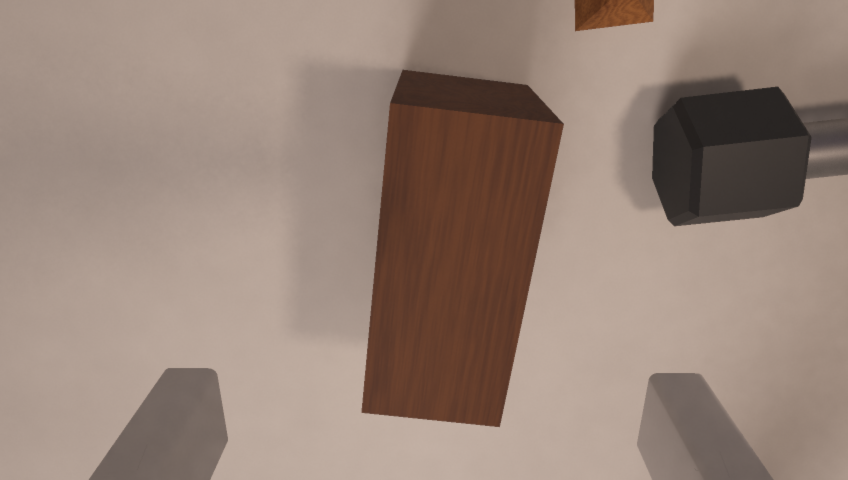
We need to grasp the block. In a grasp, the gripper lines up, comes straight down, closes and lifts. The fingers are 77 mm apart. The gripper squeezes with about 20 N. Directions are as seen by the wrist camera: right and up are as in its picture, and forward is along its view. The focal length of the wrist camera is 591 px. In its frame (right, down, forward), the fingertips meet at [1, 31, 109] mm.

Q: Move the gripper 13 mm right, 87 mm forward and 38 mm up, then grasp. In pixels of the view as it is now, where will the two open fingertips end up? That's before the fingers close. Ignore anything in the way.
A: [351, 217] and [583, 219]

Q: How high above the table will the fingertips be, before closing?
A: 92 mm

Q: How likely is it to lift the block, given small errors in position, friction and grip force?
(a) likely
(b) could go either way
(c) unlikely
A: c
